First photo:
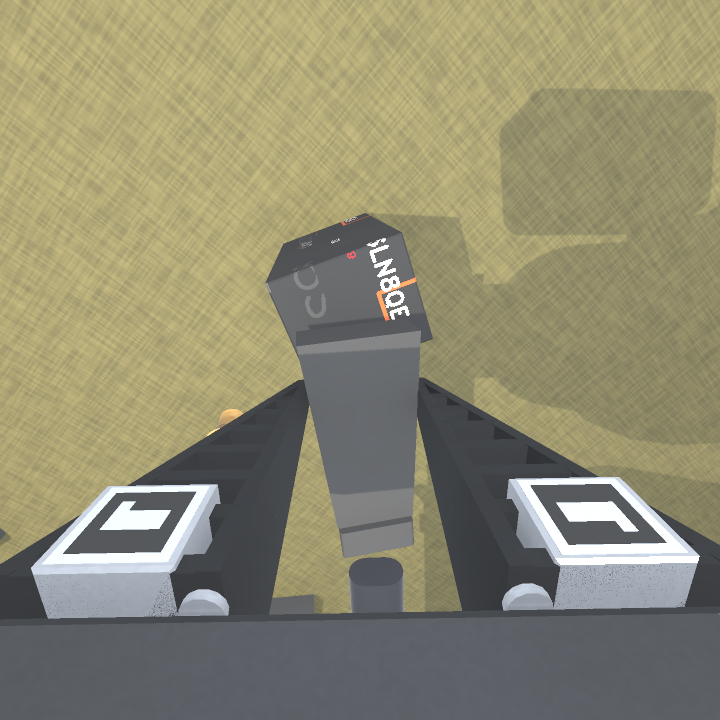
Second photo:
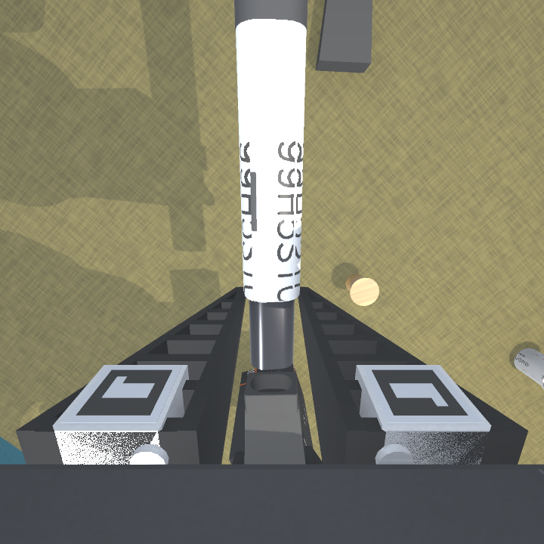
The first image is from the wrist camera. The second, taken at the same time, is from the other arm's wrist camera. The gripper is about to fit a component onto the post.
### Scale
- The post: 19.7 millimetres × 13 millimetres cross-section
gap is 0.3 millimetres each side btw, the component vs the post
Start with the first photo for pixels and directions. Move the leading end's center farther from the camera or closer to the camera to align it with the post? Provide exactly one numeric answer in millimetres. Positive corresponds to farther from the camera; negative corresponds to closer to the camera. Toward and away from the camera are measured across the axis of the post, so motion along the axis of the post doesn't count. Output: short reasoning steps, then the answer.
The first photo: leading end at [374, 534], post at [375, 571]
The second photo: leading end at [271, 382], post at [272, 361]
Let g be the gap along the axis, d the offset away from the first photo's camera, and s the offset to the right in the first photo
s ≈ 0.0 mm
In the first photo it looks 11.8 mm out along the axis: 0.7 g + 0.71 d = 11.8
In the second photo it looks 10.1 mm out along the axis: 0.84 g - 0.54 d + 0.07 s = 10.1
Solving: g = 13.9 mm, d = 2.9 mm
=> -2.9
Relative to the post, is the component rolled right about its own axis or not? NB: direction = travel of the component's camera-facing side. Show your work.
Across its leading end, its midline runs from [340, 540] to [408, 527]
Matched to the post, that would run from [340, 536] to [409, 531]
So it's rolled about 8° right
=> Yes
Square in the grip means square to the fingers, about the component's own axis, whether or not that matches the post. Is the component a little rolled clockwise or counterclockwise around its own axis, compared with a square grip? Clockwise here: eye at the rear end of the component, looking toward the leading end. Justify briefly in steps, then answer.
Across its leading end, its midline runs from [340, 540] to [408, 527]
Square in the fingers, that would run from [340, 536] to [409, 531]
So it's rolled about 9° counterclockwise
=> Counterclockwise
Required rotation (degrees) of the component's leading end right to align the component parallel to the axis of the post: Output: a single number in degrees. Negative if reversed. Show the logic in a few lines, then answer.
Leading end at [374, 534]
50 mm back along its center line: [362, 406]
If it were straight, that would be at [369, 406]
The difference has a component of 7.2 px left
At about 3.14 px/mm, that's 7.2 / 3.14 = 2.3 mm
Its rear end leans asin(2.3 / 50) = 3° that way, so its leading end points right
=> -3
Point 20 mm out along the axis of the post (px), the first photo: [374, 525]
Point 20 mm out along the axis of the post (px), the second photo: [272, 397]
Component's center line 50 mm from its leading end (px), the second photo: [275, 462]
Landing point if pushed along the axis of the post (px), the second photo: [271, 357]
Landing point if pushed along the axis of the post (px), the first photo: [375, 564]
